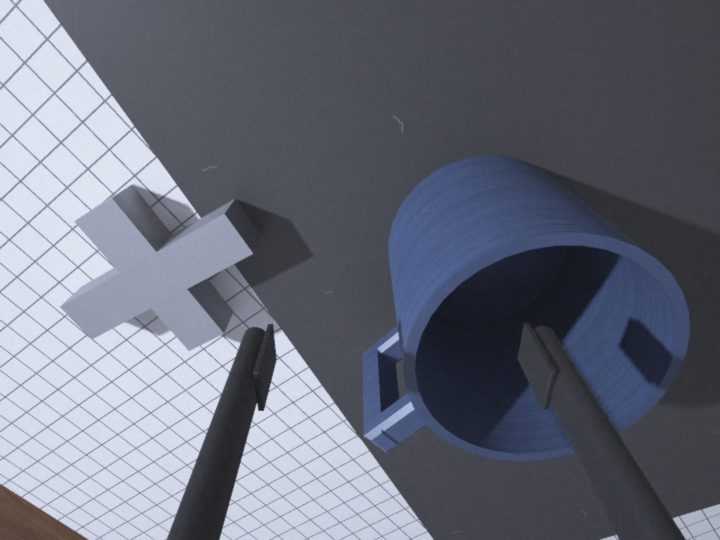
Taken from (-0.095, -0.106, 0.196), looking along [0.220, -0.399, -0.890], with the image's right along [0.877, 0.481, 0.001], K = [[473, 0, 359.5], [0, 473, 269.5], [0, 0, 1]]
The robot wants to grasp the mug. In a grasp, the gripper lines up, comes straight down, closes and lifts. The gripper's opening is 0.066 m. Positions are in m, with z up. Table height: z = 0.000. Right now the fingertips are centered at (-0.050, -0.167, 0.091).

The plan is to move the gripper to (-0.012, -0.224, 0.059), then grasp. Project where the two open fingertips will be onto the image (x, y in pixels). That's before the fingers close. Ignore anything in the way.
(317, 435) and (484, 434)

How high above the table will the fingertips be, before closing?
0.059 m

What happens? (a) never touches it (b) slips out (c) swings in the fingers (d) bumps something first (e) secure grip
b
